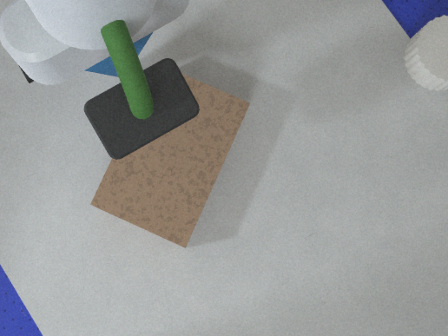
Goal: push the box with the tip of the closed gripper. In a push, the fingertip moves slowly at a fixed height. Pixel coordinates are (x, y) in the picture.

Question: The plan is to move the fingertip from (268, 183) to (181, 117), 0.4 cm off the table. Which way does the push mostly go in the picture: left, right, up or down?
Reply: left

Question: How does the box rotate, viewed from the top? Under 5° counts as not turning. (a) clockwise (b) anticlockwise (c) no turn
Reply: b
